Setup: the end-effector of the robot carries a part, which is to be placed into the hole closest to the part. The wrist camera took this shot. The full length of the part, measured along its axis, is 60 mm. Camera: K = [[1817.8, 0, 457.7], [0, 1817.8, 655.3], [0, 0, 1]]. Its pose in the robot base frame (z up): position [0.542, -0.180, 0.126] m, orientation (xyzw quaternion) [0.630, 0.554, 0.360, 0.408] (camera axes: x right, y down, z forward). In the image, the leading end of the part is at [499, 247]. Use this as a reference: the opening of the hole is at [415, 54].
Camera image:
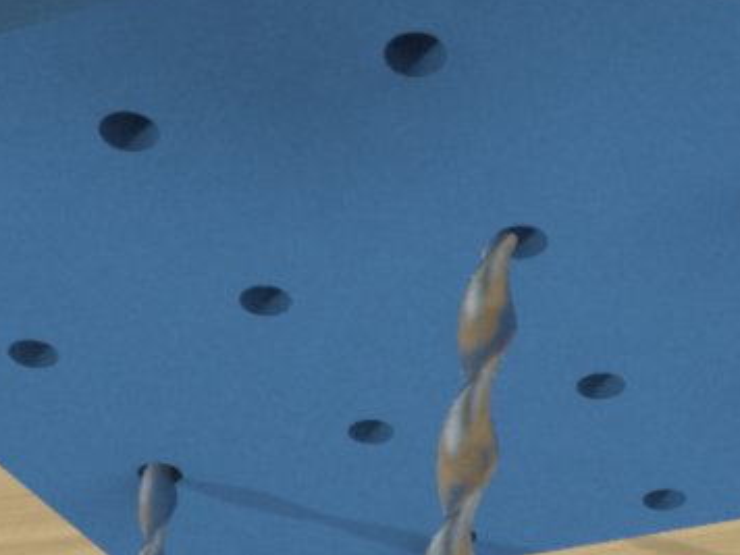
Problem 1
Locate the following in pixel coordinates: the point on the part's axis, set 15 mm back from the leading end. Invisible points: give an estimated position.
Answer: [474, 412]
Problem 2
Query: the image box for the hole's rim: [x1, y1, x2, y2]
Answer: [383, 31, 447, 77]
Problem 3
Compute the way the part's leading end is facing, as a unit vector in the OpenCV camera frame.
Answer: [0.13, -0.91, 0.40]
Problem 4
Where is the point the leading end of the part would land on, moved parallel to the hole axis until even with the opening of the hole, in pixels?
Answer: [496, 60]
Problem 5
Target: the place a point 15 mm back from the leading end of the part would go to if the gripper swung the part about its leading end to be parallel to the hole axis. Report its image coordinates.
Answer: [501, 413]
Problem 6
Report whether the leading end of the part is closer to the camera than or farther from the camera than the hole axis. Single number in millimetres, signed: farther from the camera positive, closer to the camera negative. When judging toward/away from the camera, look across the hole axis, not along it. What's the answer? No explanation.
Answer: 1
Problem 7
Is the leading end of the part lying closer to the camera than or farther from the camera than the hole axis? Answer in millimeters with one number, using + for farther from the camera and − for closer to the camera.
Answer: 1
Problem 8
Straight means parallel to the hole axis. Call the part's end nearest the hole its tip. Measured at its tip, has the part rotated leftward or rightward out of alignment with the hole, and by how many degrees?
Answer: Rightward, 8°
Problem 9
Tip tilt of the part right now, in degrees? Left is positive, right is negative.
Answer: -8°
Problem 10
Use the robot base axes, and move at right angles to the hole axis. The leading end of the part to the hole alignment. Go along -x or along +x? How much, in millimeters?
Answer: 2 mm -x
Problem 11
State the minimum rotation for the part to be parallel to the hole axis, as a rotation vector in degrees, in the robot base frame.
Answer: [-8, 1, 0]
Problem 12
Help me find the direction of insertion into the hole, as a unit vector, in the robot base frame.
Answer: [0.00, 0.00, -1.00]
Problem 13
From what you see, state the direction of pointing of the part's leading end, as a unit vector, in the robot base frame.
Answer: [0.01, 0.13, -0.99]
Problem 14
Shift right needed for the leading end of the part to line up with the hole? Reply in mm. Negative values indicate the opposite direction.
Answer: -7
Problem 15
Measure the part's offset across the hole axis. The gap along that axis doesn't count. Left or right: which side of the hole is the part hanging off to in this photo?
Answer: right
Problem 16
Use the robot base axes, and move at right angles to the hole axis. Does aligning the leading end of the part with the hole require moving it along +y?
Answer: no
